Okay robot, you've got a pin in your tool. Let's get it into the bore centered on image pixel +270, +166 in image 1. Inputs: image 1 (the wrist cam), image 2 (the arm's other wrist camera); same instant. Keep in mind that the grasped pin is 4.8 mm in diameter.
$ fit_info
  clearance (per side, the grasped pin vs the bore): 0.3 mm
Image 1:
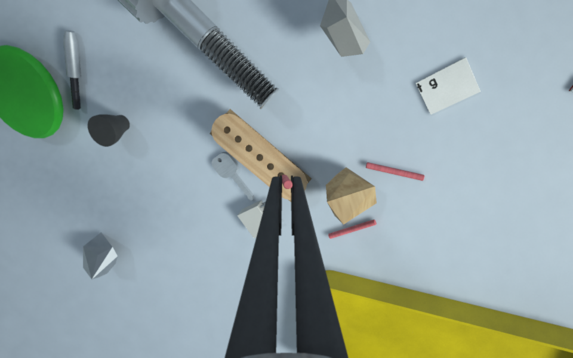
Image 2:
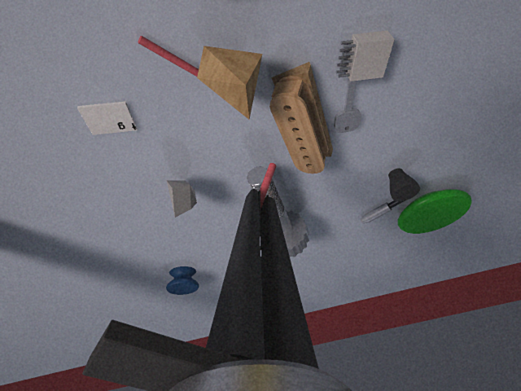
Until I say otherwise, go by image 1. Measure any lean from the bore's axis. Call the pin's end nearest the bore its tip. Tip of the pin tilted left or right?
Left
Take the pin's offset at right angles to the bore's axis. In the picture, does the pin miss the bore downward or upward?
It misses downward in the picture.
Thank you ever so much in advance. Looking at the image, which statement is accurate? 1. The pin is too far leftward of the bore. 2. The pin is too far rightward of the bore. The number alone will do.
2
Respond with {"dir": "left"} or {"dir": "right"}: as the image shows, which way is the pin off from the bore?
{"dir": "right"}
